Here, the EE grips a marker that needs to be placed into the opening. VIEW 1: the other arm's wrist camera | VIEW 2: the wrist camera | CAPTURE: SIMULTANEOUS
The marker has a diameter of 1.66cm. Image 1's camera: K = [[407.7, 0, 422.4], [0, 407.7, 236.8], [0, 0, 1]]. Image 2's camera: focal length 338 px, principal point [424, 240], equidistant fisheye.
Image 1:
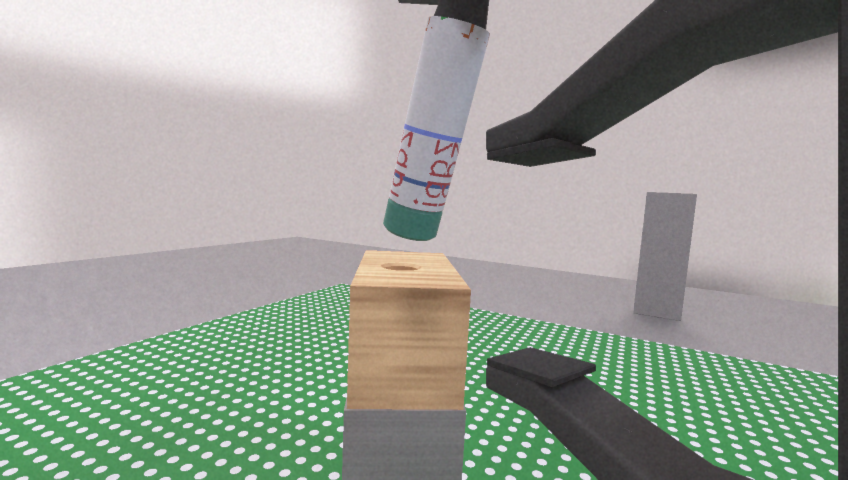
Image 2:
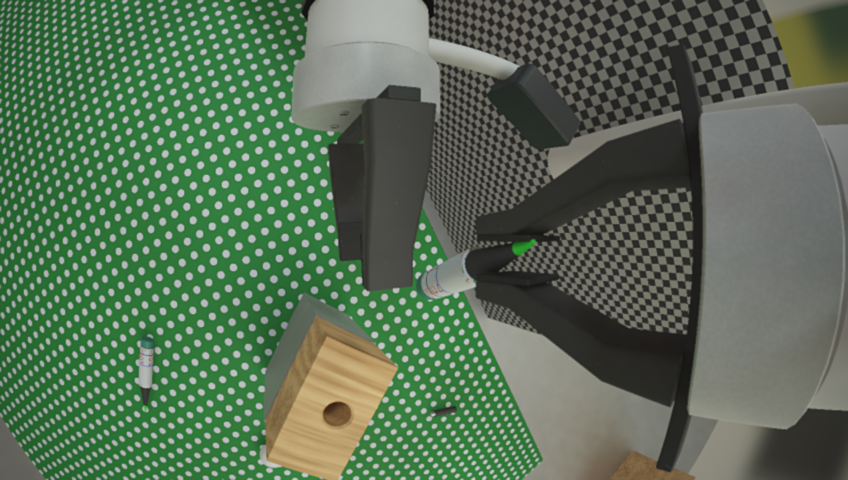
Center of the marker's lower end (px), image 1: [409, 231]
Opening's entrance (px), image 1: [401, 266]
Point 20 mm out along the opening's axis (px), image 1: [402, 231]
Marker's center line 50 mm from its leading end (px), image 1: [451, 57]
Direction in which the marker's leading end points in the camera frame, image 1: [-0.23, 0.92, 0.31]
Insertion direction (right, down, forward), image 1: [-0.05, 0.99, 0.12]
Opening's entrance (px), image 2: [337, 415]
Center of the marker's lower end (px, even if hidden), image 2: [428, 286]
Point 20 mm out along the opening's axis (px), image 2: [343, 430]
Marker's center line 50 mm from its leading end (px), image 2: [470, 268]
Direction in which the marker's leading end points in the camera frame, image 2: [-0.36, 0.28, 0.89]
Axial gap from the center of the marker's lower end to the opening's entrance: 31.0 mm
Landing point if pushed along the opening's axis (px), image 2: [408, 280]
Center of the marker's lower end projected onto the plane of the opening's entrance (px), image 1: [404, 330]
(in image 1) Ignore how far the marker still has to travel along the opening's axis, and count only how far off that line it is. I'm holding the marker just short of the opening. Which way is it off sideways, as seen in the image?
Right.
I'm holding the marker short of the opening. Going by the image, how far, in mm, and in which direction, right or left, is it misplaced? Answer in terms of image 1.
2.6 mm, right
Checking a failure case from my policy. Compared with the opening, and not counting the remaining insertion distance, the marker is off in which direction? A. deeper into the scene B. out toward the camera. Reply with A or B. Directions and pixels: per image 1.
B
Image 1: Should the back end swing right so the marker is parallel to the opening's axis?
No
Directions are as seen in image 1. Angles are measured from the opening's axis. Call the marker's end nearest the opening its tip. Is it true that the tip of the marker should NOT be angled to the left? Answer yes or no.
yes
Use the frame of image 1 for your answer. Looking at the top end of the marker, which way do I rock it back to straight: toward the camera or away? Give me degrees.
Away from the camera, 12°
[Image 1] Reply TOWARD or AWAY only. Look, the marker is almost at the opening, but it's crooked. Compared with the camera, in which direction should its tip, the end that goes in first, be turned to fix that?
TOWARD
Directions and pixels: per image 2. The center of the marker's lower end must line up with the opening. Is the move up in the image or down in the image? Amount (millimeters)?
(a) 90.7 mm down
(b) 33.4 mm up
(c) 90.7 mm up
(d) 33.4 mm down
a
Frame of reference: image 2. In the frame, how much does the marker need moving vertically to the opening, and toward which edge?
90.7 mm, toward the bottom edge
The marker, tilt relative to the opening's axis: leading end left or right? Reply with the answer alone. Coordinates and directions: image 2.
Right
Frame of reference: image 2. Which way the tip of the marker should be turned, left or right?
It should be turned to the left.
